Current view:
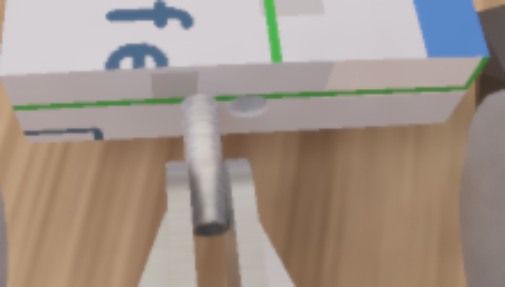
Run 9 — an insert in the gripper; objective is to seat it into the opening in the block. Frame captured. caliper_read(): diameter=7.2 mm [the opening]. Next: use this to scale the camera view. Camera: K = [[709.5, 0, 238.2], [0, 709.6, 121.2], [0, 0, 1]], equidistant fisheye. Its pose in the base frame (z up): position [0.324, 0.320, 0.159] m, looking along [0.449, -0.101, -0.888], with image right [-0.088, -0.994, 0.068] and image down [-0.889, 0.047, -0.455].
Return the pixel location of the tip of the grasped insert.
(199, 104)
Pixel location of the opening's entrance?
(248, 106)
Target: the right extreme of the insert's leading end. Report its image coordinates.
(216, 102)
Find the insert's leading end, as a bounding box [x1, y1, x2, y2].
[181, 94, 216, 114]
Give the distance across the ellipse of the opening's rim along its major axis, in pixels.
38 px
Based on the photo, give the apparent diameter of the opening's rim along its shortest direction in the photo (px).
18 px
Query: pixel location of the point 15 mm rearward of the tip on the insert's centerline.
(205, 178)
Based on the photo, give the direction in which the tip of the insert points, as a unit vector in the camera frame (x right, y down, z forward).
[-0.10, -0.84, 0.53]
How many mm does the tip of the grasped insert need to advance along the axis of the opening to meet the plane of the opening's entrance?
2.5 mm
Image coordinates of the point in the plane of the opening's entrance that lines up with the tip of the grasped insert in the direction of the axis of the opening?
(198, 91)
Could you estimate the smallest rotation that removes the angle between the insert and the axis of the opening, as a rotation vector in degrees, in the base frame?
[0, -6, 0]
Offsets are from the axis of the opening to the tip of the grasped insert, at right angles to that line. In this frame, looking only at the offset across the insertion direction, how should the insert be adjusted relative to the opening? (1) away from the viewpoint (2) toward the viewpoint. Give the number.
1
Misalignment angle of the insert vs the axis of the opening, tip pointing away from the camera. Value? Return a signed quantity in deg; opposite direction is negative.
6
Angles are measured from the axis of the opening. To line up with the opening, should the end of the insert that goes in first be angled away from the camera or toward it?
toward
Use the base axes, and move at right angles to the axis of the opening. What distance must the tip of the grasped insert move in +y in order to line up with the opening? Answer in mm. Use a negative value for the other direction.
-9.5
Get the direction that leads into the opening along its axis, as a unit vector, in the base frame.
[1.00, 0.00, 0.00]
